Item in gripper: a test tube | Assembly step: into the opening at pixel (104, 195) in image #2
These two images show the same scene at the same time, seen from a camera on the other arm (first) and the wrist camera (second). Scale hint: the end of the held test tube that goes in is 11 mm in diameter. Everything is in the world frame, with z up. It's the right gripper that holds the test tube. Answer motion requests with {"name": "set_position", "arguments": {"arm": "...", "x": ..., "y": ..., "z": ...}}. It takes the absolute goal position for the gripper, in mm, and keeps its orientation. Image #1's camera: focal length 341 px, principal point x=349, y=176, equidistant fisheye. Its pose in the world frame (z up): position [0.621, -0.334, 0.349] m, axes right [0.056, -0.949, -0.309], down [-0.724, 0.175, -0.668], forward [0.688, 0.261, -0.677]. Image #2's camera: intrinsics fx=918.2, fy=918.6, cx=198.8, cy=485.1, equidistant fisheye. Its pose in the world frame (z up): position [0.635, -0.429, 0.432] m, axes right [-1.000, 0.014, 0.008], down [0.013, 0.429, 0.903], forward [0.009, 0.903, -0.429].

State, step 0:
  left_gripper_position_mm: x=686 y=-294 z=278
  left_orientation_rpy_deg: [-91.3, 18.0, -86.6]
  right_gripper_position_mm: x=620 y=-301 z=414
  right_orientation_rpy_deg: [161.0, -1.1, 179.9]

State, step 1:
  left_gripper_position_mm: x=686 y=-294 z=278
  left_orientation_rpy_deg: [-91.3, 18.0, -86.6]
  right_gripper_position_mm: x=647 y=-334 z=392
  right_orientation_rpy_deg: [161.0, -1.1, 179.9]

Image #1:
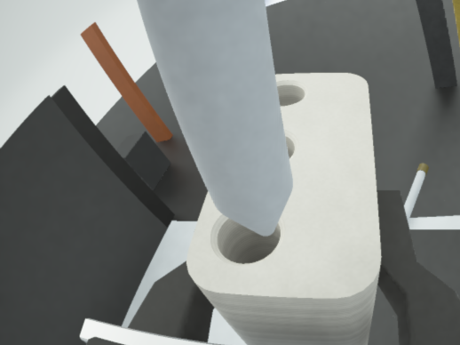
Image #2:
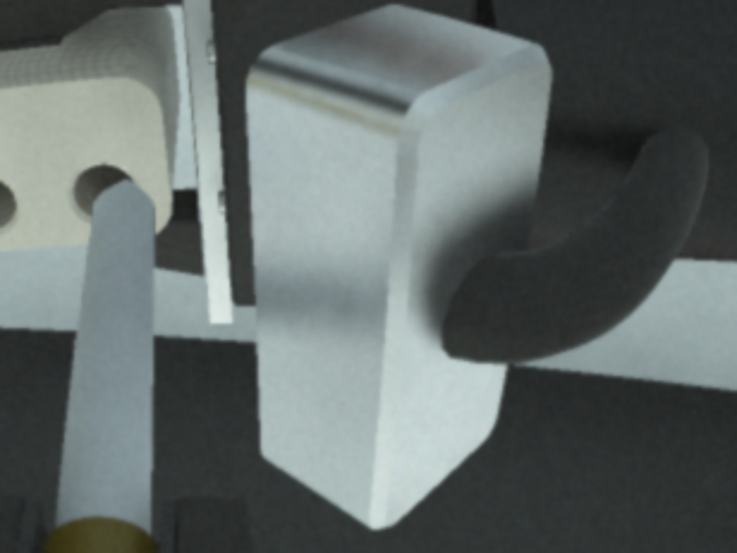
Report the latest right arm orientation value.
[161.0, -1.1, 179.9]
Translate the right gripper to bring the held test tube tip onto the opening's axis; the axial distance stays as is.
{"name": "set_position", "arguments": {"arm": "right", "x": 652, "y": -328, "z": 394}}
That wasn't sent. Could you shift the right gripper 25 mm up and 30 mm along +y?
{"name": "set_position", "arguments": {"arm": "right", "x": 647, "y": -304, "z": 417}}
